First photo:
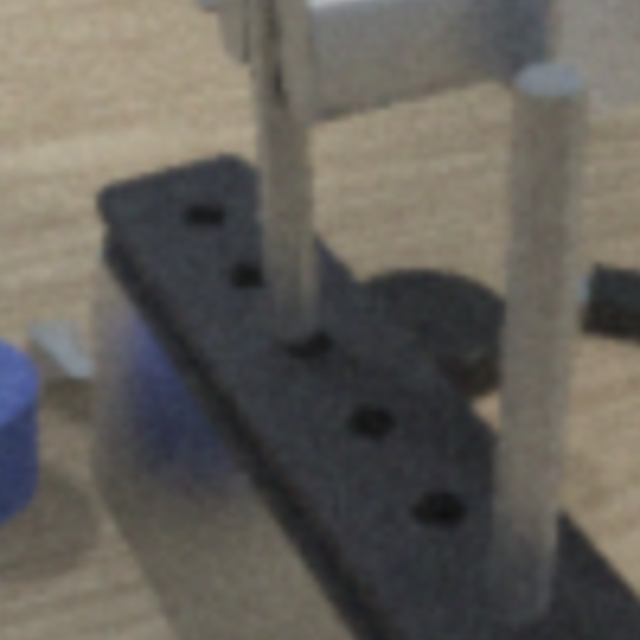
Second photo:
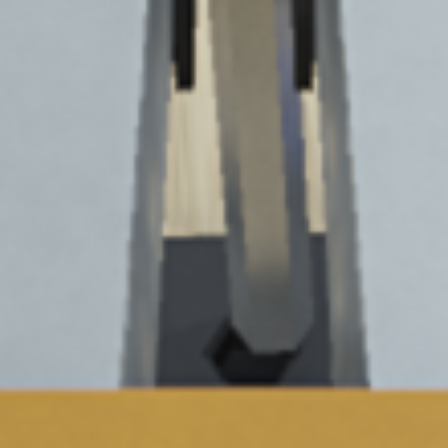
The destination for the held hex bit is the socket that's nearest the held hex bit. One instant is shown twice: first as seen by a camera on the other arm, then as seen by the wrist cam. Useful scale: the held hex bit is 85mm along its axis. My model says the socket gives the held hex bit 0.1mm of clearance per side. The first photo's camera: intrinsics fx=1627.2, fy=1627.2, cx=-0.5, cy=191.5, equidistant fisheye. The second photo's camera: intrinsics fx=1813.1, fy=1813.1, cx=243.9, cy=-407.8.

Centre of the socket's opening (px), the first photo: (308, 341)
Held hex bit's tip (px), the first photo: (292, 330)
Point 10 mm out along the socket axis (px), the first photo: (306, 289)
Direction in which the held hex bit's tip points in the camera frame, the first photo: [0.13, 0.85, 0.51]
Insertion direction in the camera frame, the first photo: [0.13, 0.86, 0.49]
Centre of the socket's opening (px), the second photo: (252, 350)
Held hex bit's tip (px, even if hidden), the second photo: (273, 326)
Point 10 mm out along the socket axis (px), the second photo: (249, 279)
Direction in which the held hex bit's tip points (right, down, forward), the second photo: [0.05, 0.90, 0.44]
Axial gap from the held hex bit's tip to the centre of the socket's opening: 1.4 mm
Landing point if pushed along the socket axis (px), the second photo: (273, 336)
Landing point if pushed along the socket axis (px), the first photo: (292, 337)
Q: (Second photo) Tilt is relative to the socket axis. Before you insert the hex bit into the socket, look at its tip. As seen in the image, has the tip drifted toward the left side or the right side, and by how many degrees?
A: The right side, 2 degrees
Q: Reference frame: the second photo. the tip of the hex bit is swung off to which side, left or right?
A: right
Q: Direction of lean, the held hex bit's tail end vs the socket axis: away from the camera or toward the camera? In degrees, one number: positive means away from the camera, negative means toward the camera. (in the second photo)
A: 1
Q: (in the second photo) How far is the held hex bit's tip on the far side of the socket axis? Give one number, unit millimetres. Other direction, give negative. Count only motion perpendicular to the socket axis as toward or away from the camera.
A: 1.7
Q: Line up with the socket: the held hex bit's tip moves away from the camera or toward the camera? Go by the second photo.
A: Toward
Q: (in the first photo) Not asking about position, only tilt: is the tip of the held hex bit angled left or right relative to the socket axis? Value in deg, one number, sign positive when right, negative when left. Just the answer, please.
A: 0
